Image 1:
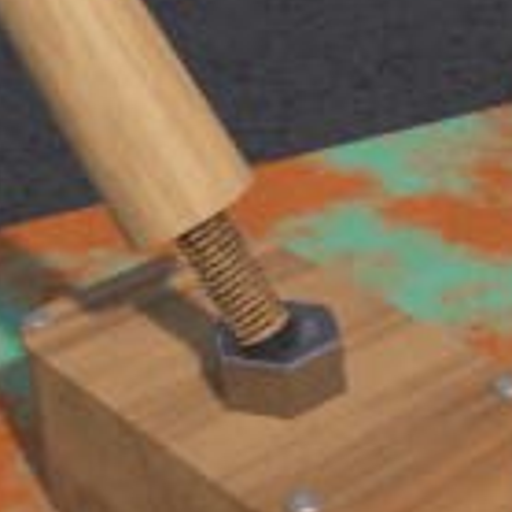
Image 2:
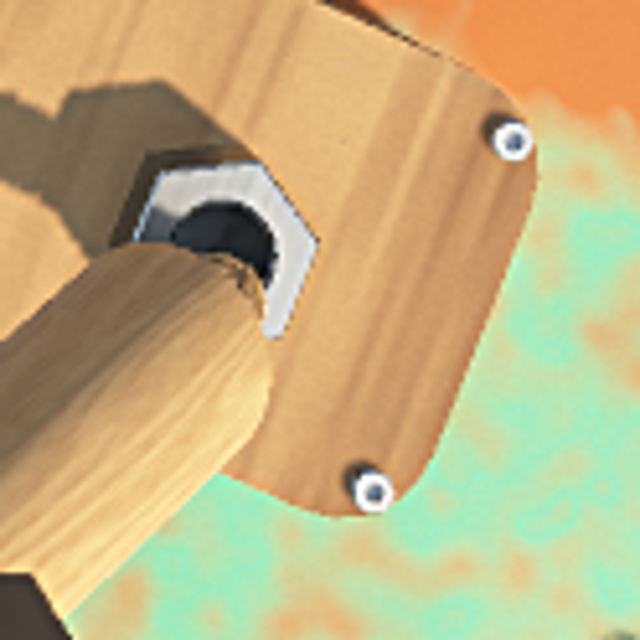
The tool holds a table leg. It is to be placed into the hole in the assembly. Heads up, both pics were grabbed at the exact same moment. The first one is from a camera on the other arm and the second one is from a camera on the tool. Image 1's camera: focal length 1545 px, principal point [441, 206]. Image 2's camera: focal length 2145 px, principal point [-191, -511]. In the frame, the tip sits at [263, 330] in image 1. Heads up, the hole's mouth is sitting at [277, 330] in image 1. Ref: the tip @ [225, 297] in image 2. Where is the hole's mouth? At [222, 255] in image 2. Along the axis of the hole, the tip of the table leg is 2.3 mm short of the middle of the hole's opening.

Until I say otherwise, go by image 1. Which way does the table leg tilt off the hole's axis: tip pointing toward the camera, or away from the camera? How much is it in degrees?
14° toward

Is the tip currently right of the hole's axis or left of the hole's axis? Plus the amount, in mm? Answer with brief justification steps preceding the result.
Tip at [263, 330], hole at [277, 330]
Gap along the axis ≈ 2.3 mm
Pushed straight in, it lands at [264, 342]
Its miss has a component of 13.8 px left
Scale that way ≈ 6.1 px/mm
Offset = 13.8 / 6.1 = 2.3 mm
Final answer: 2.3 mm left

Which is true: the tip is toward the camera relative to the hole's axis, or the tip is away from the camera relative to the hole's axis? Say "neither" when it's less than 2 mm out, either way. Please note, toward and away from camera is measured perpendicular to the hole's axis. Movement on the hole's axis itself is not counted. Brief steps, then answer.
Image 1: tip at [263, 330], hole at [277, 330]
Image 2: tip at [225, 297], hole at [222, 255]
Let g be the gap along the axis, d the offset away from image 1's camera, and s the offset to the right in image 1
s ≈ -2.3 mm
In image 1 it looks 0.3 mm out along the axis: 0.86 g + 0.51 d = 0.3
In image 2 it looks 3.5 mm out along the axis: 0.31 g - 0.94 d + 0.15 s = 3.5
Solving: g = 2.3 mm, d = -3.3 mm
Final answer: Toward

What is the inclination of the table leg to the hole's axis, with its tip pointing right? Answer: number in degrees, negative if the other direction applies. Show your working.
Tip at [263, 330]
50 mm back along its center line: [101, 62]
If it were straight, that would be at [237, 39]
The difference has a component of 141.8 px left
At about 6.66 px/mm, that's 141.8 / 6.66 = 21.3 mm
Its rear end leans asin(21.3 / 50) = 25° that way, so its tip points right
Final answer: 25
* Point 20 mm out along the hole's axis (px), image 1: [268, 222]
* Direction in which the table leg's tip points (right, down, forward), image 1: [0.48, 0.84, 0.24]
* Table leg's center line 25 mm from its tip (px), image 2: [154, 362]
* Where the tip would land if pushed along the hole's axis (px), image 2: [221, 291]
